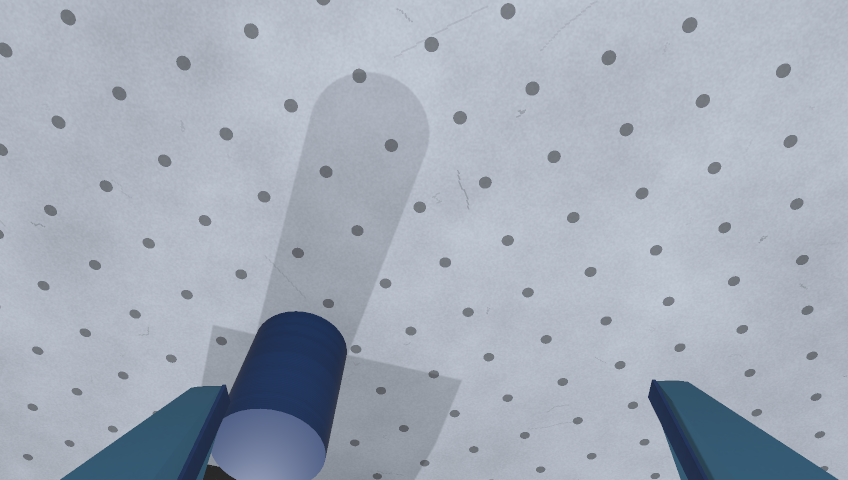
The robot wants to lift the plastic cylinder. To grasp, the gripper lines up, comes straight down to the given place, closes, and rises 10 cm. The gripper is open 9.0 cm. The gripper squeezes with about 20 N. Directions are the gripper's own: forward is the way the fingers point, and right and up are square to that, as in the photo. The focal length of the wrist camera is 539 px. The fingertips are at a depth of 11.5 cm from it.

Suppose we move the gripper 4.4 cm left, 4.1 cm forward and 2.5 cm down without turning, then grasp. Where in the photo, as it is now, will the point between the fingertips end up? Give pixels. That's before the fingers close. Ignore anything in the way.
(291, 358)

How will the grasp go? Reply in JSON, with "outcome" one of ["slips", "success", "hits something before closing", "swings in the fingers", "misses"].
{"outcome": "success"}

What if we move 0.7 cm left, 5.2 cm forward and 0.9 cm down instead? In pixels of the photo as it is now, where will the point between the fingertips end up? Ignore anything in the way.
(413, 290)
